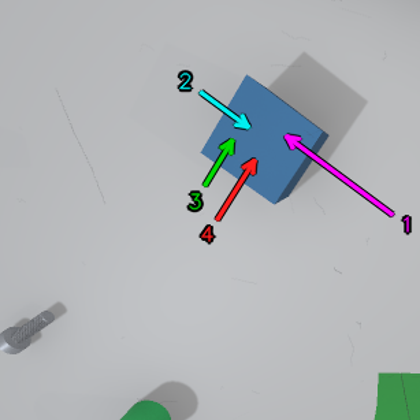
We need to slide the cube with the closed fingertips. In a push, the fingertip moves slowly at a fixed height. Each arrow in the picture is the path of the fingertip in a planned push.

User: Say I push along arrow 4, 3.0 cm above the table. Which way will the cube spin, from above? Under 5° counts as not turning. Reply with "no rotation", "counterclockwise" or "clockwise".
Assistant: no rotation
